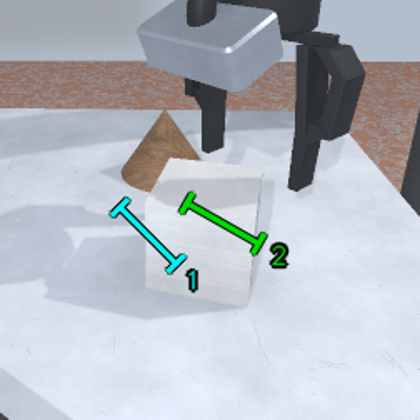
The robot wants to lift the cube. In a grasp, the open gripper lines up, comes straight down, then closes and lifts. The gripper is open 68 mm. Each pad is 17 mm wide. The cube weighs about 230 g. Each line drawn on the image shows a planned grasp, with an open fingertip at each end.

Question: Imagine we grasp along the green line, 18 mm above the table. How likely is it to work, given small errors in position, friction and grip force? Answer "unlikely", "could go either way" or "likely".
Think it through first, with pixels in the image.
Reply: Open fingertips: (186, 203) and (258, 243)
Way in: a finger hits the cube at (260, 185).
Answer: unlikely
